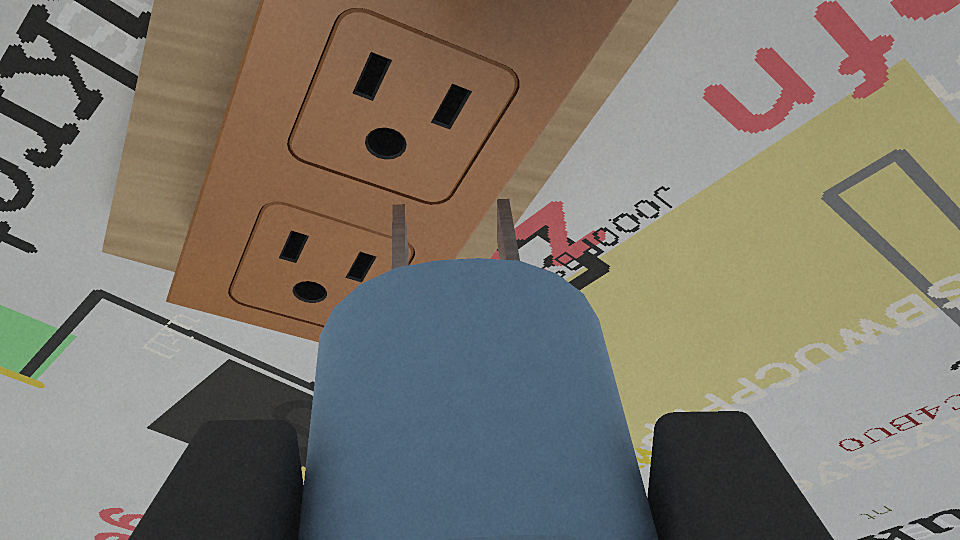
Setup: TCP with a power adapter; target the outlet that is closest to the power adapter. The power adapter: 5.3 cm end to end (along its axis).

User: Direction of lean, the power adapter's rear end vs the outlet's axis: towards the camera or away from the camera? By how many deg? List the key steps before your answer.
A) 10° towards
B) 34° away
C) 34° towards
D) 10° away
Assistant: Tip at (453, 253)
30 mm back along its center line: (467, 437)
If it were straight, that would be at (447, 465)
The difference has a component of 24.6 px towards the camera
At about 4.86 px/mm, that's 24.6 / 4.86 = 5.1 mm
Its rear end leans asin(5.1 / 30) = 10° that way, so its tip points away from the camera
=> A
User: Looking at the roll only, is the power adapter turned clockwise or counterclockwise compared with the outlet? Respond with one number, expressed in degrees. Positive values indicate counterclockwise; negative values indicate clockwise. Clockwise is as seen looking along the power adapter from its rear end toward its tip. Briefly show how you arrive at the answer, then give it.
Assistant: Across its tip, its midline runs from (397, 256) to (508, 250)
Matched to the outlet, that would run from (401, 236) to (502, 269)
So it's rolled about 26° counterclockwise
=> +26
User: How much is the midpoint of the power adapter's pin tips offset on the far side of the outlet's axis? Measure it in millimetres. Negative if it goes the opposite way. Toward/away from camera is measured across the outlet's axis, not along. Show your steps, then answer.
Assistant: Tip at (453, 253), outlet at (399, 117)
Gap along the axis ≈ 29.7 mm
Pushed straight in, it lands at (456, 108)
Its miss has a component of 13.1 px towards the camera
Scale that way ≈ 5.24 px/mm
Offset = 13.1 / 5.24 = 2.5 mm
=> -2.5
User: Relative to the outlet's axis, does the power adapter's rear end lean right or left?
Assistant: right
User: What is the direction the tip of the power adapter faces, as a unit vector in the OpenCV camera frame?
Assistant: [-0.07, -0.63, 0.77]
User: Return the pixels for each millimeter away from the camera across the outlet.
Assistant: 5.2
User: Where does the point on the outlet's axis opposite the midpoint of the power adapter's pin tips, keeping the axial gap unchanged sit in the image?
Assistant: (385, 261)
